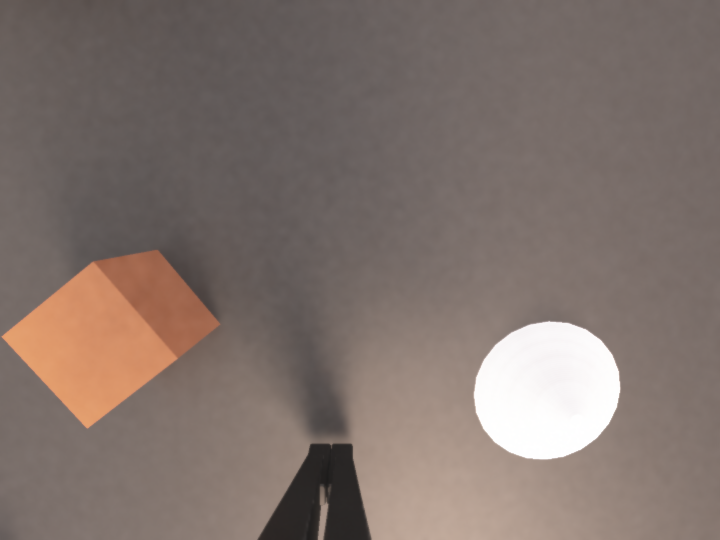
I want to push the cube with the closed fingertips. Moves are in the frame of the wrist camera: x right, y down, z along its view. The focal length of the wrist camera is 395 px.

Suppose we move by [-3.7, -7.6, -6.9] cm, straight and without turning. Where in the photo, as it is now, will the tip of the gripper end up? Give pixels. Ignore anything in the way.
[110, 216]

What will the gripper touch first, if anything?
Nothing
